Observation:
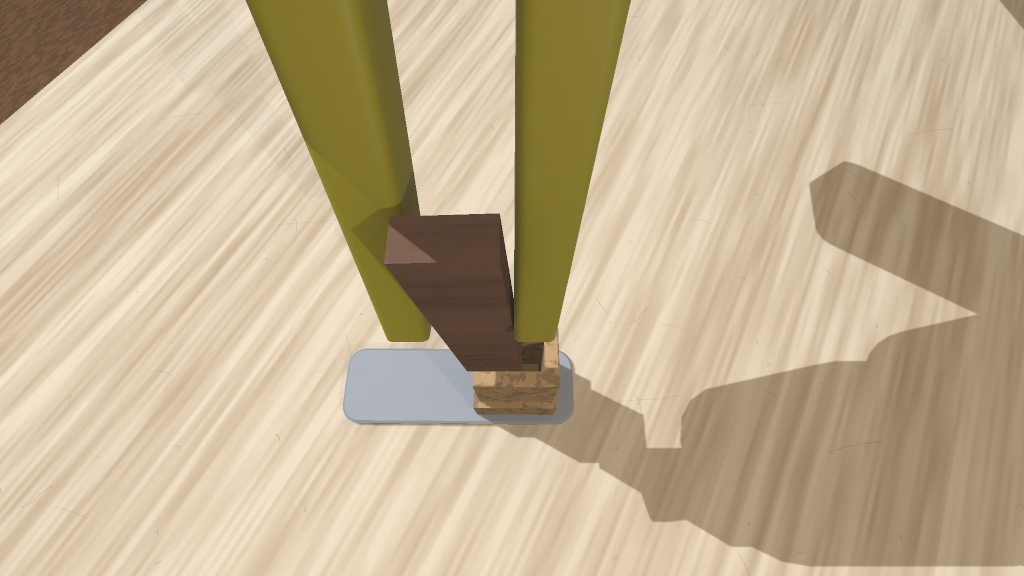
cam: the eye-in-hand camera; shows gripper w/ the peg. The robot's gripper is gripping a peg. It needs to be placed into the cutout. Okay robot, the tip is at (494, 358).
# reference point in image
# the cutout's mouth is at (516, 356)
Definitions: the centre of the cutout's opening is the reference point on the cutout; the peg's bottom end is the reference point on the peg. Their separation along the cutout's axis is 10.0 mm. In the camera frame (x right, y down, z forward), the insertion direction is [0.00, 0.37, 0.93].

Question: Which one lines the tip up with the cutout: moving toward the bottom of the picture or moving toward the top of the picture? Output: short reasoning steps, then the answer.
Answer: Tip at (494, 358), cutout at (516, 356)
Gap along the axis ≈ 10.0 mm
Pushed straight in, it lands at (495, 367)
Its miss has a component of 10.8 px toward the bottom of the picture
Scale that way ≈ 3.79 px/mm
Offset = 10.8 / 3.79 = 2.8 mm
So: up
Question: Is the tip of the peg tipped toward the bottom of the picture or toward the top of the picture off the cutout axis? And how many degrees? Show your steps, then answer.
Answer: Tip at (494, 358)
50 mm back along its center line: (460, 279)
If it were straight, that would be at (482, 280)
The difference has a component of 1.3 px toward the top of the picture
At about 6.66 px/mm, that's 1.3 / 6.66 = 0.2 mm
Its rear end leans asin(0.2 / 50) = 0° that way
So: 0 degrees
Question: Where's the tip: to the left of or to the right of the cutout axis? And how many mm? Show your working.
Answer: Tip at (494, 358), cutout at (516, 356)
Gap along the axis ≈ 10.0 mm
Pushed straight in, it lands at (495, 367)
Its miss has a component of 20.2 px to the left
Scale that way ≈ 3.82 px/mm
Offset = 20.2 / 3.82 = 5.3 mm
So: left, 5.3 mm
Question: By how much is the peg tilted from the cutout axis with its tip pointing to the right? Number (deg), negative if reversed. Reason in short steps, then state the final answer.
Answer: Tip at (494, 358)
50 mm back along its center line: (460, 279)
If it were straight, that would be at (482, 280)
The difference has a component of 22.0 px to the left
At about 7.18 px/mm, that's 22.0 / 7.18 = 3.1 mm
Its rear end leans asin(3.1 / 50) = 4° that way, so its tip points to the right
So: 4
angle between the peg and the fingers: 26 degrees
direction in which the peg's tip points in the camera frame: [0.06, 0.37, 0.93]
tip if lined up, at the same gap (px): (516, 347)
